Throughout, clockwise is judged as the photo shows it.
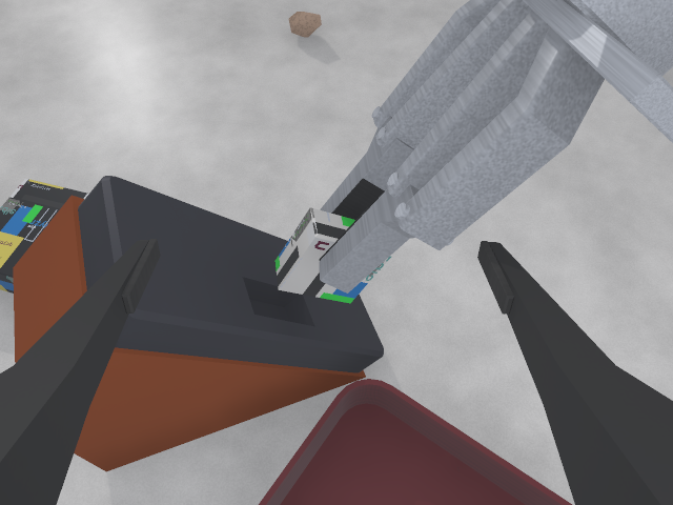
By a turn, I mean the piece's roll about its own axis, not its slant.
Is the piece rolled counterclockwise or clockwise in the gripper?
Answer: Counterclockwise
